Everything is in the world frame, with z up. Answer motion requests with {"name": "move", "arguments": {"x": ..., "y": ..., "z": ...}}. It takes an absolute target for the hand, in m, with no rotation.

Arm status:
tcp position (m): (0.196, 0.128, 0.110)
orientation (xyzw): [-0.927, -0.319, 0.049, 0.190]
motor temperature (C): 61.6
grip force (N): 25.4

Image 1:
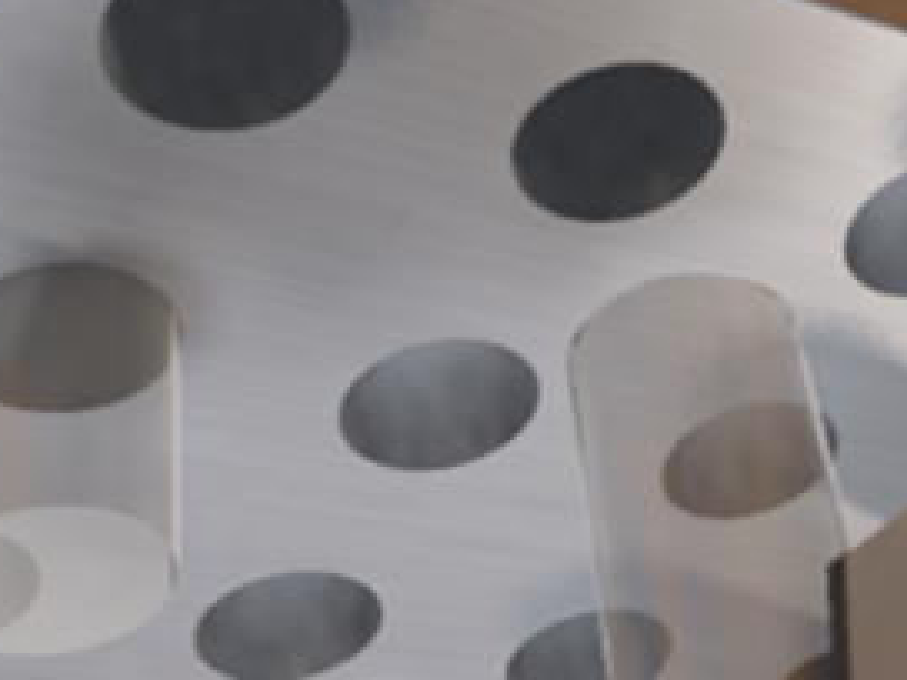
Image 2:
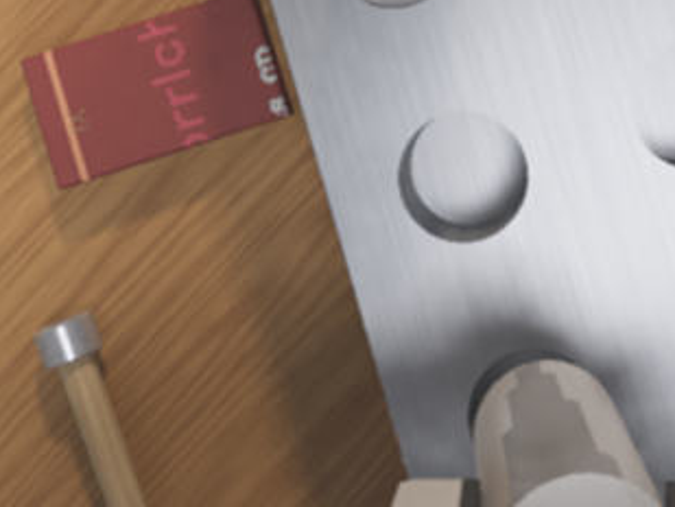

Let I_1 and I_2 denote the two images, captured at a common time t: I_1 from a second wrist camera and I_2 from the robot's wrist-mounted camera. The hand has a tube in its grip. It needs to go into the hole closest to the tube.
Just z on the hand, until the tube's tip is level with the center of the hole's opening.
{"name": "move", "arguments": {"x": 0.196, "y": 0.128, "z": 0.089}}

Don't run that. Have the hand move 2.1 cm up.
{"name": "move", "arguments": {"x": 0.196, "y": 0.128, "z": 0.131}}
